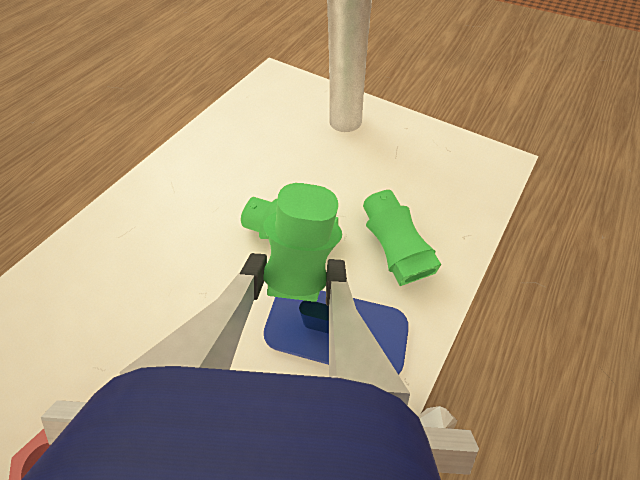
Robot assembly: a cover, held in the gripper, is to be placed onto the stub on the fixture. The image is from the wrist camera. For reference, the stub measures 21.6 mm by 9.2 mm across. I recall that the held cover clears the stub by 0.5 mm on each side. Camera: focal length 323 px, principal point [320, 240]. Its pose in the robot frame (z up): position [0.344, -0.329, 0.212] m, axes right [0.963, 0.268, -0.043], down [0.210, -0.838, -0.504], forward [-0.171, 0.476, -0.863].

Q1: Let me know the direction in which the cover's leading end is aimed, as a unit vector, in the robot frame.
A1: [-0.14, -0.20, -0.97]

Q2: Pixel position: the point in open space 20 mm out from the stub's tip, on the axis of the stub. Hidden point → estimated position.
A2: [315, 297]

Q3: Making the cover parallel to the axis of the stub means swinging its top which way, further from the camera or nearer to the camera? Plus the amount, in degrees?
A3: nearer, 6 deg

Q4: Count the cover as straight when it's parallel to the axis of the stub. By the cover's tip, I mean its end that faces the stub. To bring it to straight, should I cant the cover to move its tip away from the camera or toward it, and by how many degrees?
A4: Tip away from the camera, 6°

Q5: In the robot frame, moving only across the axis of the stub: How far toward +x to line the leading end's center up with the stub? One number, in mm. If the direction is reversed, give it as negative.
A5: +15.2

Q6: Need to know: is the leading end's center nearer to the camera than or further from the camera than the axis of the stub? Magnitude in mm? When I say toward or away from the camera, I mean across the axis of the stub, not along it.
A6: further, 12.7 mm

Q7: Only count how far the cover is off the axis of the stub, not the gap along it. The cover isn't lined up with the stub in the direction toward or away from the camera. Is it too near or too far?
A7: Too far

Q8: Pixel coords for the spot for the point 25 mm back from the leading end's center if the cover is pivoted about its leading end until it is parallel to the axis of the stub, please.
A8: [287, 267]

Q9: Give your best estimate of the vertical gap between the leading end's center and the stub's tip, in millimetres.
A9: 10.6 mm

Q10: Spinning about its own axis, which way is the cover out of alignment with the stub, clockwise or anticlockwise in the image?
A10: It's out anticlockwise.

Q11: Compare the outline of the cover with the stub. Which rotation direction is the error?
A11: Counterclockwise

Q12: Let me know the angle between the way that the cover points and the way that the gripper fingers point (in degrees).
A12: 61 deg

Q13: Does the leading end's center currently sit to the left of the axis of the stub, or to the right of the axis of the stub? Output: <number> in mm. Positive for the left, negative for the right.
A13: +10.2

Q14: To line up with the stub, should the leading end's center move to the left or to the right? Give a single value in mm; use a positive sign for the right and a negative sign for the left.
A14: +10.2

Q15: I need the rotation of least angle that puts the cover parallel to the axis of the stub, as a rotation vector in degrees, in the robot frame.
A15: [12, -8, 0]

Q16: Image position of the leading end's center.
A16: [293, 287]

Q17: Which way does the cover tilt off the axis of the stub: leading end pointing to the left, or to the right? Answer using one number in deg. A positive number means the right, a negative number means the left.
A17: -13

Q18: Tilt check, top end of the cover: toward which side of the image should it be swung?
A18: Left

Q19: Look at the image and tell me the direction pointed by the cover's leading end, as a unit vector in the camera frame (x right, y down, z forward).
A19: [-0.15, 0.63, 0.76]
